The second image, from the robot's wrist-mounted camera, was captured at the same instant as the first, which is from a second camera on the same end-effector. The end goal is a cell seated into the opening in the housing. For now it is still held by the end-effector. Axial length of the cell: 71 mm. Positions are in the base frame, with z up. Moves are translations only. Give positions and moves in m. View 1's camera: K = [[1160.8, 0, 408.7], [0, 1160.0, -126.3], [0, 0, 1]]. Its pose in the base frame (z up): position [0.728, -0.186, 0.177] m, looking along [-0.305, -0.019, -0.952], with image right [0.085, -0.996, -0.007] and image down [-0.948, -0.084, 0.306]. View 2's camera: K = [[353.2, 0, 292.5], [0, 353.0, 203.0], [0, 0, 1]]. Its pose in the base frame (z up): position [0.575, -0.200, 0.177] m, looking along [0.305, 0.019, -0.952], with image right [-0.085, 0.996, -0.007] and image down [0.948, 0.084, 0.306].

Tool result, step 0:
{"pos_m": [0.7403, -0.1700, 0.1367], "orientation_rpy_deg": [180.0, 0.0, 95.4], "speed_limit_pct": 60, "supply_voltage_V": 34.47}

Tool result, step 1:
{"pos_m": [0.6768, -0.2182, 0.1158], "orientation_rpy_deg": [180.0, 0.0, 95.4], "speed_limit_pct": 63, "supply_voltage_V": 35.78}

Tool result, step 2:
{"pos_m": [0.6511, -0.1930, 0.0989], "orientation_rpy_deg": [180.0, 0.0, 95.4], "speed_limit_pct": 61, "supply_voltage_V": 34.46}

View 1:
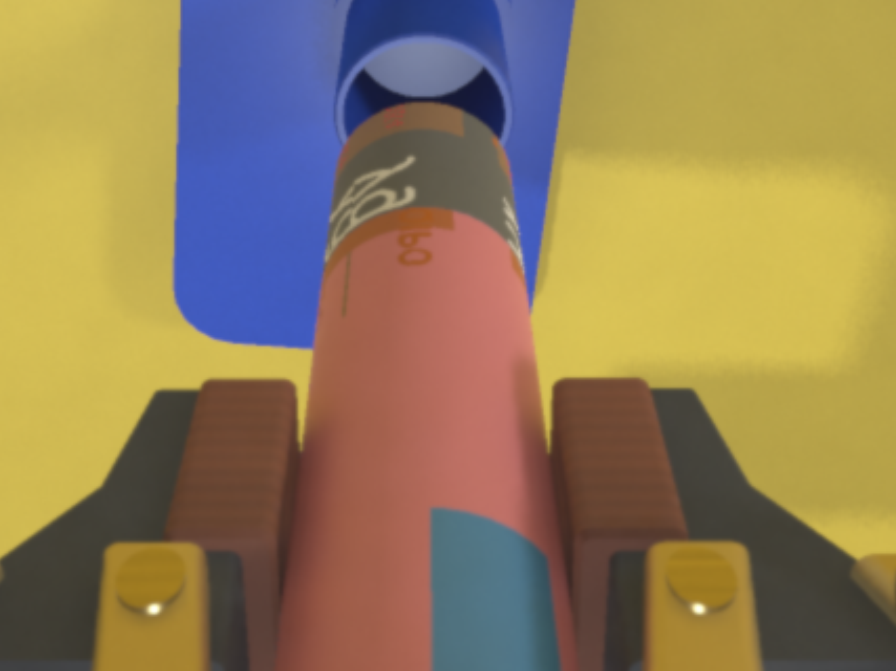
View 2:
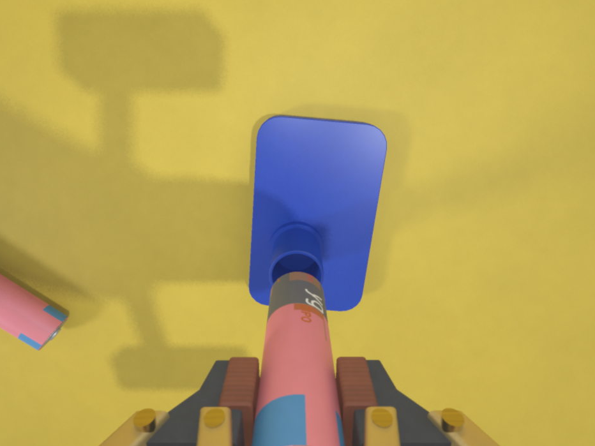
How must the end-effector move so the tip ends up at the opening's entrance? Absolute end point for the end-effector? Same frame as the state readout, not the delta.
[0.6511, -0.1932, 0.0840]
